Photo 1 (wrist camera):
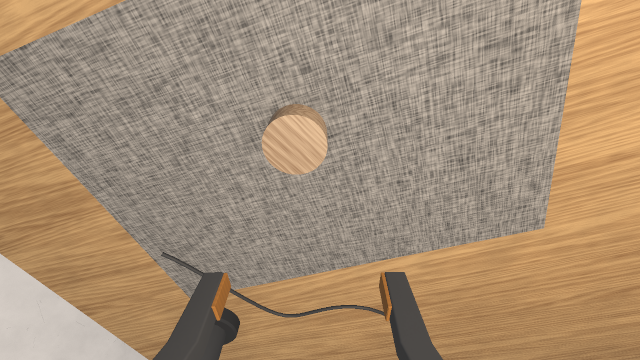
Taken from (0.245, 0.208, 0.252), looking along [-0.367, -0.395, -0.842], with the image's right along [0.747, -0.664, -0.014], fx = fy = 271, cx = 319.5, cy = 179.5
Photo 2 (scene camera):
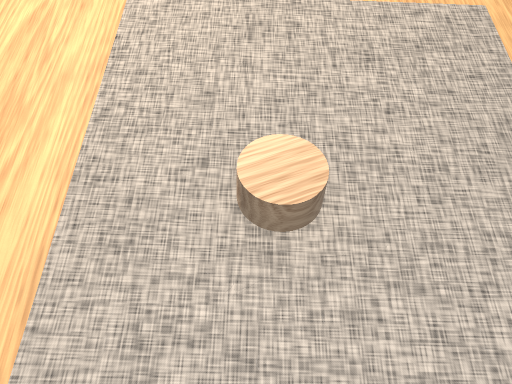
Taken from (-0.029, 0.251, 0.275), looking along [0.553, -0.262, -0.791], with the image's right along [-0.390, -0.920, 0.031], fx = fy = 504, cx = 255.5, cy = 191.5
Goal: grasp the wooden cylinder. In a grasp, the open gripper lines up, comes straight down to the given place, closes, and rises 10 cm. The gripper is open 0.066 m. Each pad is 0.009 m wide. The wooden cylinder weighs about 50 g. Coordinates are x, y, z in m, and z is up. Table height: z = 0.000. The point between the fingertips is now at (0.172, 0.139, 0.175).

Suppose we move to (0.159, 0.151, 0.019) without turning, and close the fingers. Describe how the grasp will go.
It's held firmly, and lifts cleanly.

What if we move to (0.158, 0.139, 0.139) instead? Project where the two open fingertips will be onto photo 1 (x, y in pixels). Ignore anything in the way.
(233, 235) and (348, 234)

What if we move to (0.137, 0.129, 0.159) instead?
(213, 289) and (332, 289)

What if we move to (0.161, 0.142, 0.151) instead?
(226, 245) and (351, 244)
